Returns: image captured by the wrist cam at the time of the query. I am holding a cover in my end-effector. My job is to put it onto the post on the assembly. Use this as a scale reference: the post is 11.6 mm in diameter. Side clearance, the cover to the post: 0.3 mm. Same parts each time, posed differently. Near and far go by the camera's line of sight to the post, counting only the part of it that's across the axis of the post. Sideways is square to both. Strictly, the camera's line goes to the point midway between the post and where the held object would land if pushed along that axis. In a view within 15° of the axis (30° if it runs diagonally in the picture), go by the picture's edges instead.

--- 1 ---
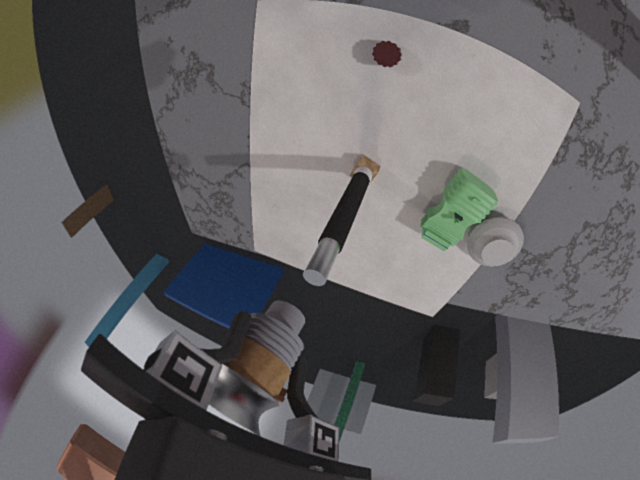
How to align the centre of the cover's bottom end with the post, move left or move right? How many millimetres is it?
right, 3.3 mm

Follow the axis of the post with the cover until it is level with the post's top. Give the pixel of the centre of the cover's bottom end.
(307, 276)

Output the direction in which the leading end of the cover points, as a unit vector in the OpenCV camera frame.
[0.40, -0.57, 0.72]

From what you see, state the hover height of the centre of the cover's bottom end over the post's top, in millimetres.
22.4 mm

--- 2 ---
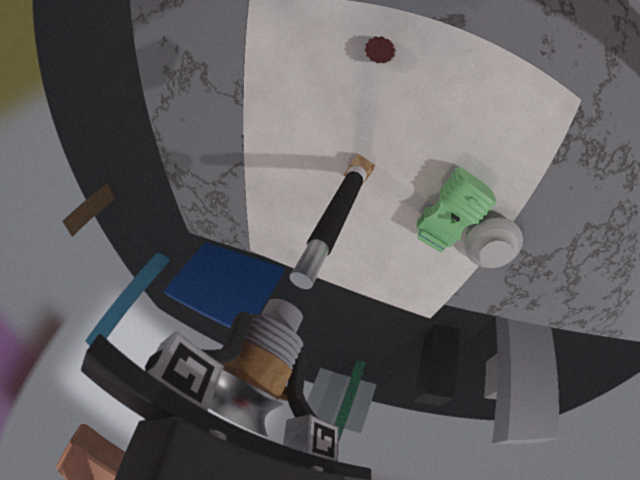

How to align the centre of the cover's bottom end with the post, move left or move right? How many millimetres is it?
0.0 mm

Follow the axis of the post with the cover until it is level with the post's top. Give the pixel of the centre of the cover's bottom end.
(301, 280)

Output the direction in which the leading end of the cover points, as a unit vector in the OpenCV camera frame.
[0.35, -0.64, 0.68]

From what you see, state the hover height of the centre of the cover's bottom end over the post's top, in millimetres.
17.2 mm

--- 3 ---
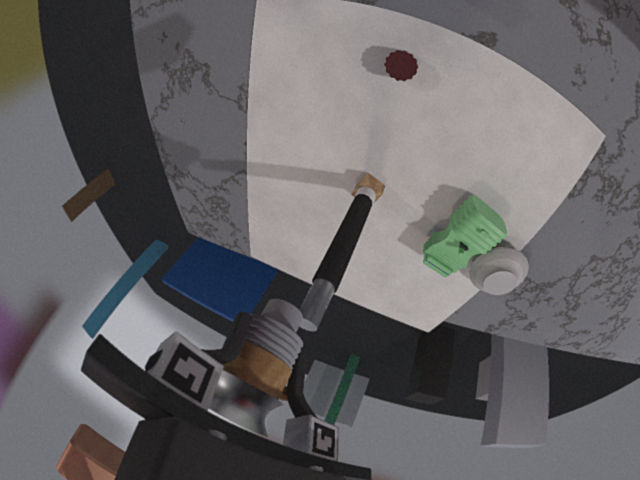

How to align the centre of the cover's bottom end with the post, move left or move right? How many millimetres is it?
right, 10.8 mm

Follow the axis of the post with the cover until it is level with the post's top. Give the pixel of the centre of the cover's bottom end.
(287, 307)

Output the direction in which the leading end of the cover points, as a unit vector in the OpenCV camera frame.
[0.35, -0.64, 0.68]

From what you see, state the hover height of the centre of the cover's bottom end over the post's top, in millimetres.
1.5 mm

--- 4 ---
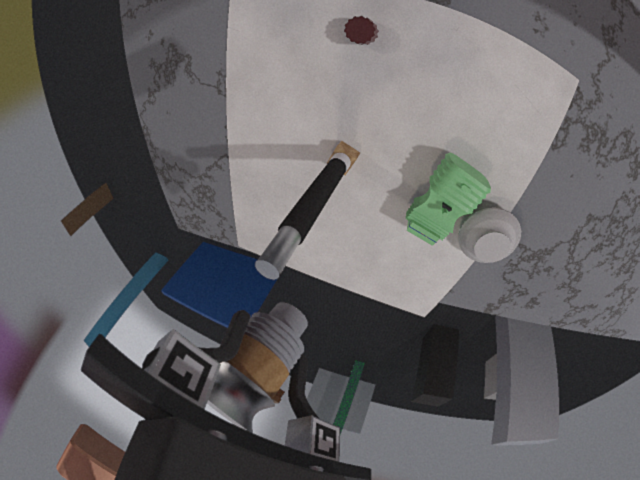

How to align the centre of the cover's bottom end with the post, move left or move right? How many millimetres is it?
left, 19.1 mm

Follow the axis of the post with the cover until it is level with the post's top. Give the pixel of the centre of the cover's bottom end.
(299, 300)

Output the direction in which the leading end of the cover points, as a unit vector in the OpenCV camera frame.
[0.46, -0.50, 0.73]

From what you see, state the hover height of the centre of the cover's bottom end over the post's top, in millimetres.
9.1 mm

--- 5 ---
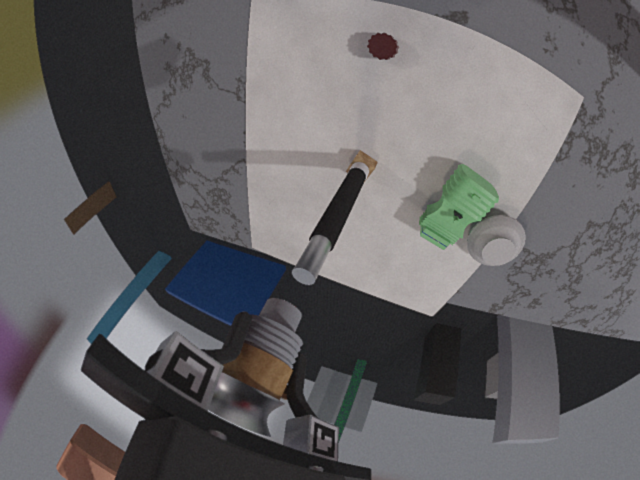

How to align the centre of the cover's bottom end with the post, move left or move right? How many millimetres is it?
right, 0.7 mm

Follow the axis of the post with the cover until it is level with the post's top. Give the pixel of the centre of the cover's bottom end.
(301, 277)

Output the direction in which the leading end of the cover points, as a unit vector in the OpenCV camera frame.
[0.32, -0.68, 0.66]

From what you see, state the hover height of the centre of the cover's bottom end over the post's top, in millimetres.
18.6 mm
